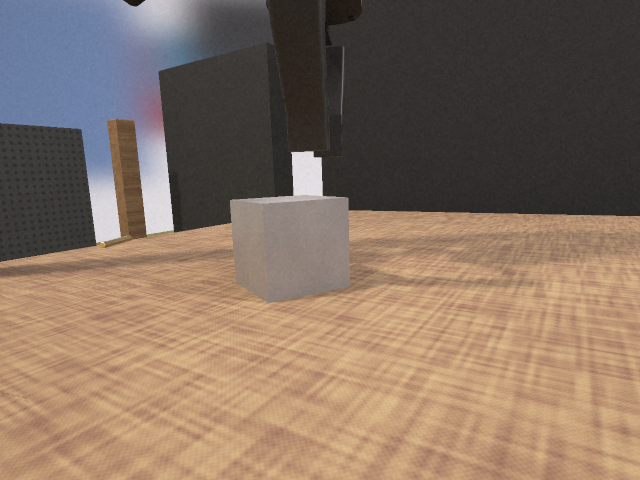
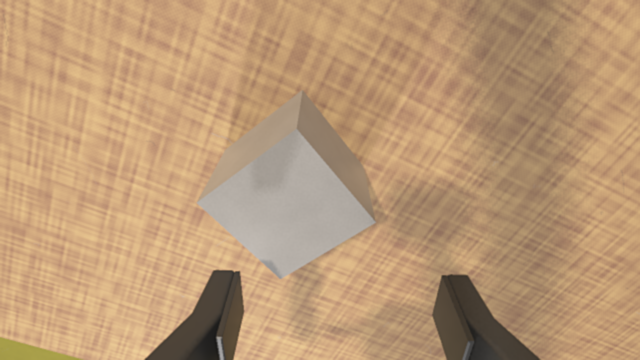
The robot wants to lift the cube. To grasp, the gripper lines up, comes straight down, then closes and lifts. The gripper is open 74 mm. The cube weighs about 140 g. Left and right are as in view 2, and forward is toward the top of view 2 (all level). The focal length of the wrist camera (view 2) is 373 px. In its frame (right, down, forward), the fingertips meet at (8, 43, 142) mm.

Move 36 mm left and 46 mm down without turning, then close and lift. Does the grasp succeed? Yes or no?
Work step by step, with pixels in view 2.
Open fingertips: (185, 221) and (336, 224)
Their height above the table: 34 mm
Way in: a finger hits the cube at (339, 243).
Answer: No
